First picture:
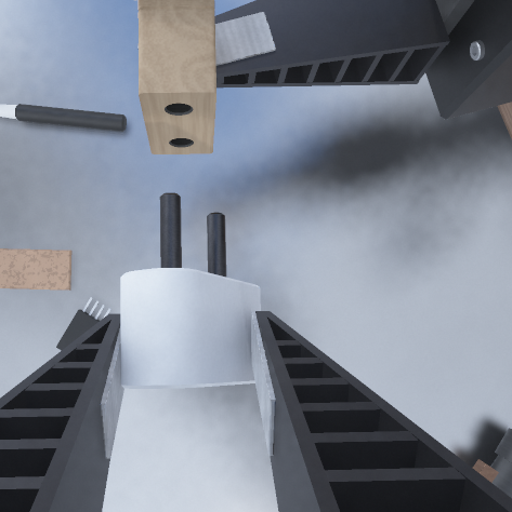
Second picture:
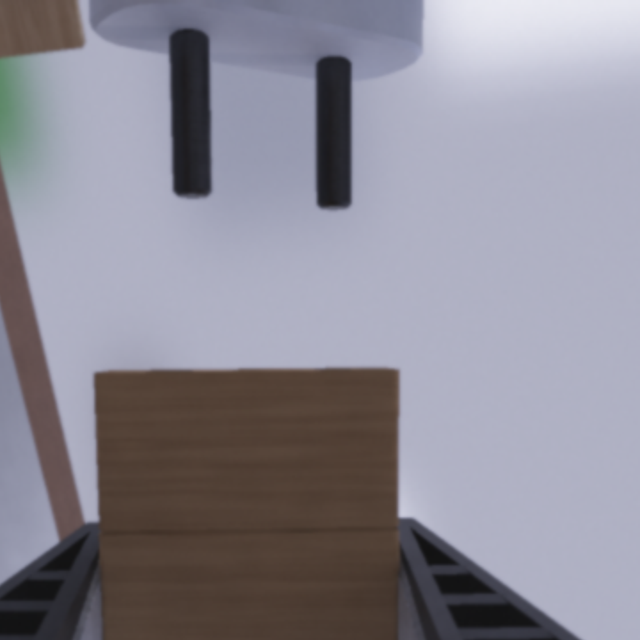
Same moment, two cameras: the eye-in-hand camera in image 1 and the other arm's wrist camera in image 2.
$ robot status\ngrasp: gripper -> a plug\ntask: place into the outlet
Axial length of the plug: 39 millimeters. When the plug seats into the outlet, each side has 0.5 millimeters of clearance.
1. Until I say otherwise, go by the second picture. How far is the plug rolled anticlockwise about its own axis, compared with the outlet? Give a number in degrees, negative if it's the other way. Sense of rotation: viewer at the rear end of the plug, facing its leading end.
31.4

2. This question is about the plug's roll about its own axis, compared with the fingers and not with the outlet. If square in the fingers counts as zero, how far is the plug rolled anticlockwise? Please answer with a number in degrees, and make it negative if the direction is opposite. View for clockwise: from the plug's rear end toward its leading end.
31.4

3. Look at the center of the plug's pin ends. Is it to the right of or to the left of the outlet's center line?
right

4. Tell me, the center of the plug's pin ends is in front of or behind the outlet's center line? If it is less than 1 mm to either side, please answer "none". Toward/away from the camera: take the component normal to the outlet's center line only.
in front

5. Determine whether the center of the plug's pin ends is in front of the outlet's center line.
yes
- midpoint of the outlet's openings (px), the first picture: (180, 127)
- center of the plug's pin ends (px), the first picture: (194, 205)
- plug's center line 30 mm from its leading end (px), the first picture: (196, 341)
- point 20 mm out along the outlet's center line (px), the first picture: (181, 212)
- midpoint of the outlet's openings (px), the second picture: (247, 369)
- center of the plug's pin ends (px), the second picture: (266, 202)
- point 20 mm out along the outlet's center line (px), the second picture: (245, 198)
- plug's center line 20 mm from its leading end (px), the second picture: (264, 19)
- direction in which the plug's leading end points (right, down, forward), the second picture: [0.01, 0.99, 0.13]
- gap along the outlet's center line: 19.0 mm
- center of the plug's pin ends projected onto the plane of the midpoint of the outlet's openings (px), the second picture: (268, 369)
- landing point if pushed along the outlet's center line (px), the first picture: (193, 122)

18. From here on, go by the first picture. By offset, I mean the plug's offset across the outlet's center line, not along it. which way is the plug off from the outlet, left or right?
right

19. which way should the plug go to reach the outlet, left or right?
left
